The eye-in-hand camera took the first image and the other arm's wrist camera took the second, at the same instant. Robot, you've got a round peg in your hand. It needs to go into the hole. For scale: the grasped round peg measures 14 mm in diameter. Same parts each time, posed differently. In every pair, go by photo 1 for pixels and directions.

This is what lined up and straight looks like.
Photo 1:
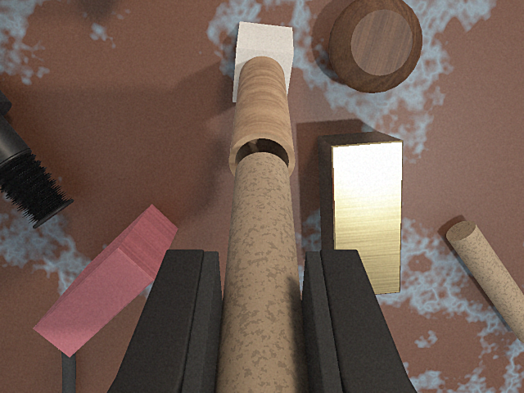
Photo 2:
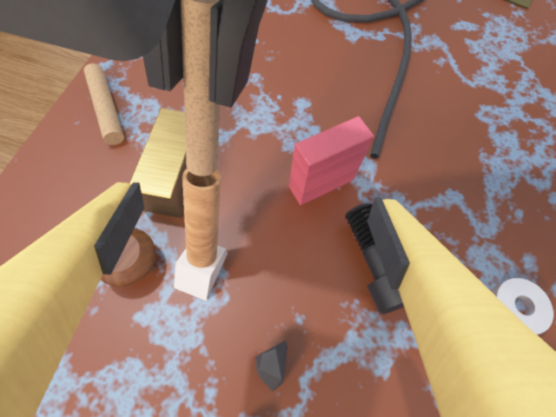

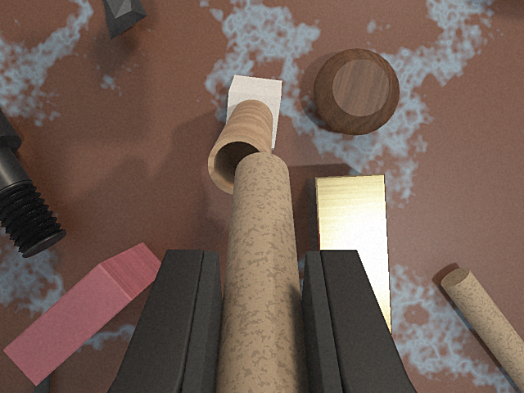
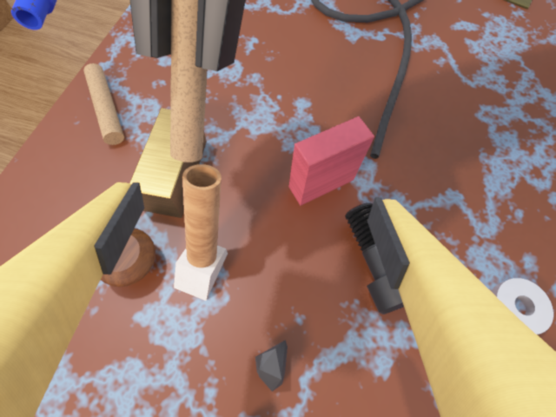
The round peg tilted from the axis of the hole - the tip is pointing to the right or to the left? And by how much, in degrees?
5° left
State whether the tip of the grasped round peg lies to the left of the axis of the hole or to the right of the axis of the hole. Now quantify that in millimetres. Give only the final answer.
7 mm right
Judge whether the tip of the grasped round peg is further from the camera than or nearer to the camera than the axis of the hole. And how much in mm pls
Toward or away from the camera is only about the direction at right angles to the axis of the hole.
3 mm nearer

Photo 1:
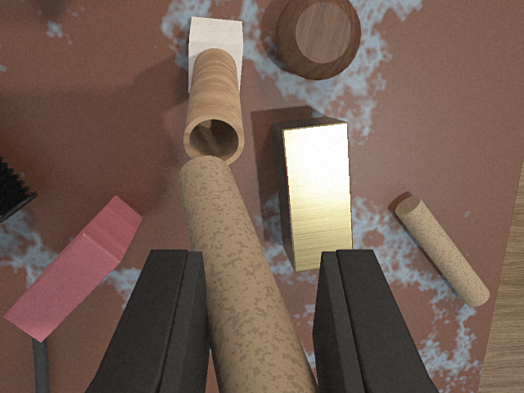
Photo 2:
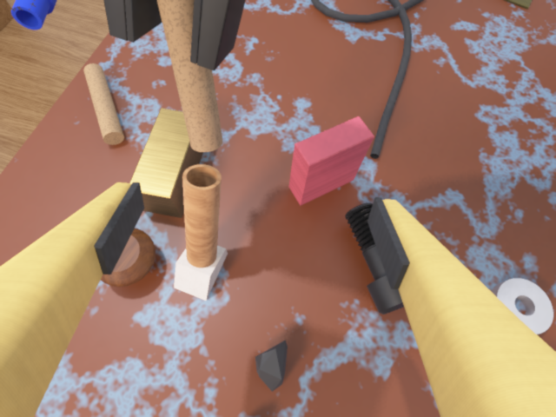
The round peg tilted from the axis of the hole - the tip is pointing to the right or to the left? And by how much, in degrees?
10° left
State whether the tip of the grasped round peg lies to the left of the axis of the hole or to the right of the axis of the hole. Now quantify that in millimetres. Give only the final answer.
2 mm left
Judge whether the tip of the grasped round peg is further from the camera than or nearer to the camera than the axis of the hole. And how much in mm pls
0 mm

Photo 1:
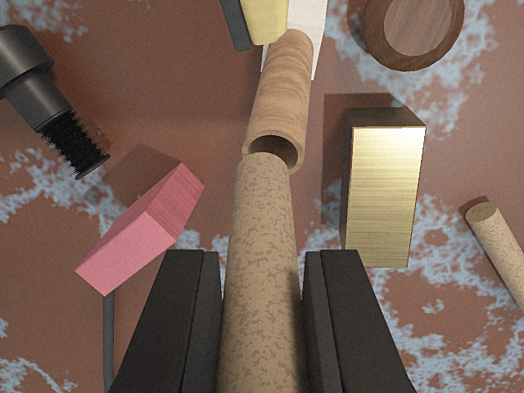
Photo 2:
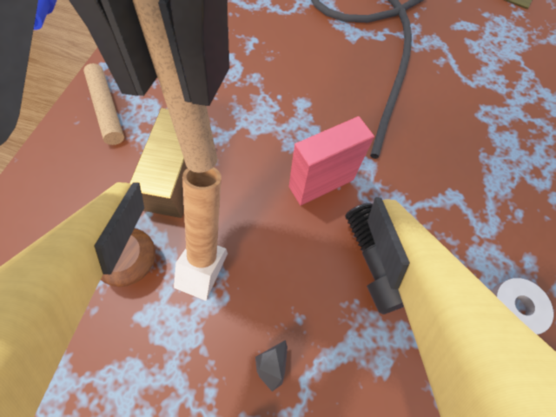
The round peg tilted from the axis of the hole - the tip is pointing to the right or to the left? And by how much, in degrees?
6° left
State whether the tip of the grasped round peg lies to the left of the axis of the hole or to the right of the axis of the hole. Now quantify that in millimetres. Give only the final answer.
2 mm left
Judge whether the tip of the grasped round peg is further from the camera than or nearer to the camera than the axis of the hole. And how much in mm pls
4 mm nearer

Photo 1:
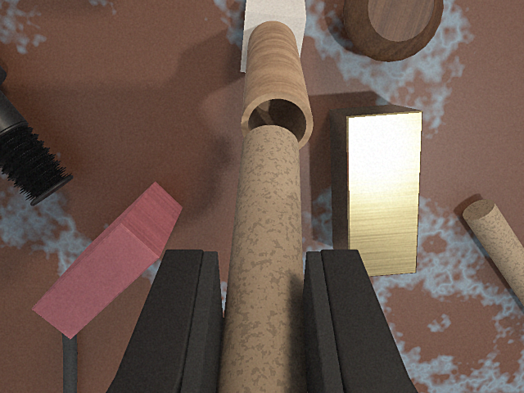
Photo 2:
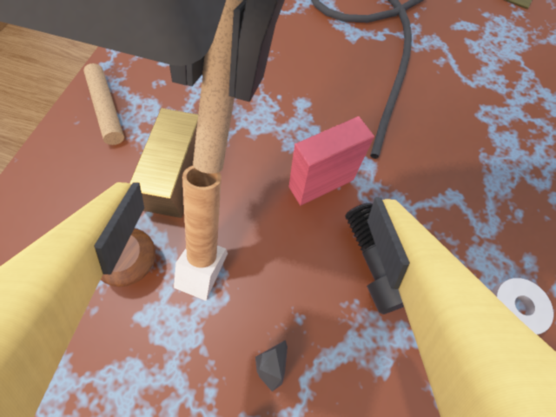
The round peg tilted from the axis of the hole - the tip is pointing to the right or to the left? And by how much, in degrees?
3° right
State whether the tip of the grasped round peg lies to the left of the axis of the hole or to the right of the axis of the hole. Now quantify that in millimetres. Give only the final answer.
2 mm left
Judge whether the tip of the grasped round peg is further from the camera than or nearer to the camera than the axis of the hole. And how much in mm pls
3 mm further

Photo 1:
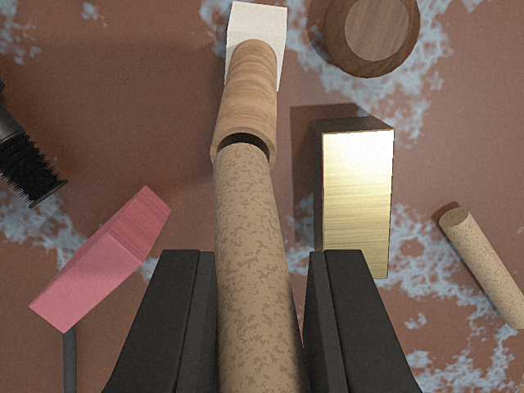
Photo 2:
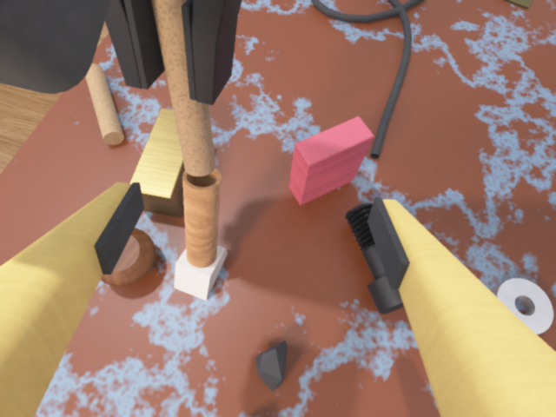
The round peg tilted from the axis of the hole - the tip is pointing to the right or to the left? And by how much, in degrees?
7° left
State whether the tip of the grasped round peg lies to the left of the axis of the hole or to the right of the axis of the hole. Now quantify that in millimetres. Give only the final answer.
0 mm
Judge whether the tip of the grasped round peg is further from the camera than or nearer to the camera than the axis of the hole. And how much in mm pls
2 mm nearer
